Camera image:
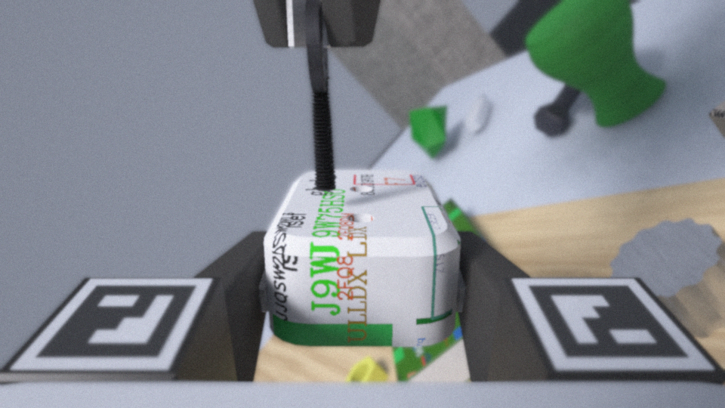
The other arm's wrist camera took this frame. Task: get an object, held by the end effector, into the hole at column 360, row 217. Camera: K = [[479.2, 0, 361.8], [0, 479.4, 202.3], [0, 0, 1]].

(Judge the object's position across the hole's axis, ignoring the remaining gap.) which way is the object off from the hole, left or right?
left

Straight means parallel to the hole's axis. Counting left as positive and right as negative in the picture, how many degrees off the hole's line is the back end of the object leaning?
2°

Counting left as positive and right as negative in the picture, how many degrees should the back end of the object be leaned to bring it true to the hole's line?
-2°

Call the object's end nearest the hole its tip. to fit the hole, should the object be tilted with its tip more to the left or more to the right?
left

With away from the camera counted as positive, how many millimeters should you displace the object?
-5.3 mm
